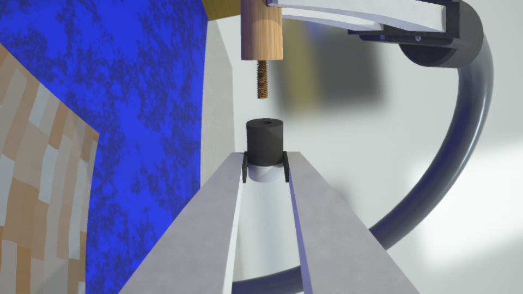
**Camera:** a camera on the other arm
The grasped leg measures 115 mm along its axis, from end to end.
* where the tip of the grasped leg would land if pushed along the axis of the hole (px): [263, 123]
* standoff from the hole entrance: 13.6 mm
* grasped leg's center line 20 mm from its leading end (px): [261, 59]
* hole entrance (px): [264, 122]
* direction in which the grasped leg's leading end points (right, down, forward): [0.02, 0.95, 0.32]
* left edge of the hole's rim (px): [257, 122]
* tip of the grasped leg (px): [262, 98]
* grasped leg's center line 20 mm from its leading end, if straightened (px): [261, 59]
